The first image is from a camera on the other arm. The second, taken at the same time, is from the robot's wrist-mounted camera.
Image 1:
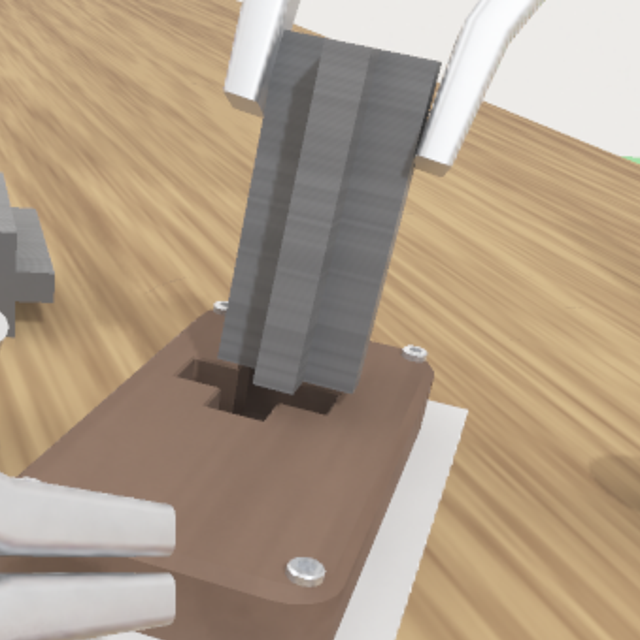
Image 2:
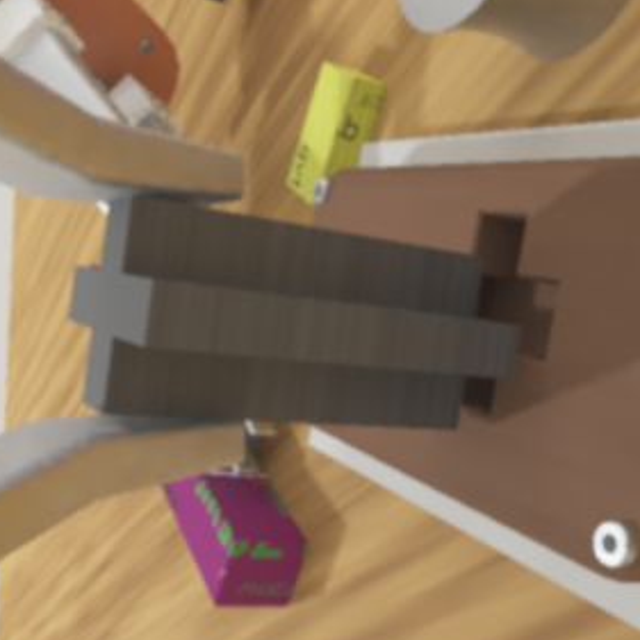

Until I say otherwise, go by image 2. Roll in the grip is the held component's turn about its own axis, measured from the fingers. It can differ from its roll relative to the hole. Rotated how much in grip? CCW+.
-5.9°
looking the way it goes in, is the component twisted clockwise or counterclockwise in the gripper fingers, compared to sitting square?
clockwise
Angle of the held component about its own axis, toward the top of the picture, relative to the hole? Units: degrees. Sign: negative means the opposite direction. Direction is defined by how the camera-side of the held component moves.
+1.6
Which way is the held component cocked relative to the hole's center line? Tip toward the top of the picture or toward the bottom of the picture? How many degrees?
Up, 1.5°
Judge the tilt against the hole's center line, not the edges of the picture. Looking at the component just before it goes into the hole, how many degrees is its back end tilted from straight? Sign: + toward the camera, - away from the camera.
+6.0°
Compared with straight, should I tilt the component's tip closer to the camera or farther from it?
Closer to the camera.
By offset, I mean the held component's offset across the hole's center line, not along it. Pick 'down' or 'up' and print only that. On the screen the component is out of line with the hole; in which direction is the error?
down
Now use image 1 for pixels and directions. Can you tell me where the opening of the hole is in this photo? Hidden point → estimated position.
[257, 384]
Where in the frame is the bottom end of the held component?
[288, 371]
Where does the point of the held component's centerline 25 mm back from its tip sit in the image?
[317, 239]
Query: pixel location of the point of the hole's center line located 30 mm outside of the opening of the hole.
[282, 230]
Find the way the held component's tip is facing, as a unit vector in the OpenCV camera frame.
[-0.18, 0.87, 0.47]
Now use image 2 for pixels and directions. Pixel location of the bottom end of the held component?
[453, 340]
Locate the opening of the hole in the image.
[484, 309]
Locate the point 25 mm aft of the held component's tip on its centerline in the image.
[320, 325]
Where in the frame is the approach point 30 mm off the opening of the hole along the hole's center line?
[315, 280]
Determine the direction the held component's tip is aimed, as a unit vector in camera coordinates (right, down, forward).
[0.85, 0.10, 0.52]
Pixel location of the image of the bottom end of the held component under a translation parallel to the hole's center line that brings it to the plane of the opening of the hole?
[476, 344]
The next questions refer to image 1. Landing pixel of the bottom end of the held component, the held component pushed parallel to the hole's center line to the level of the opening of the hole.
[284, 391]
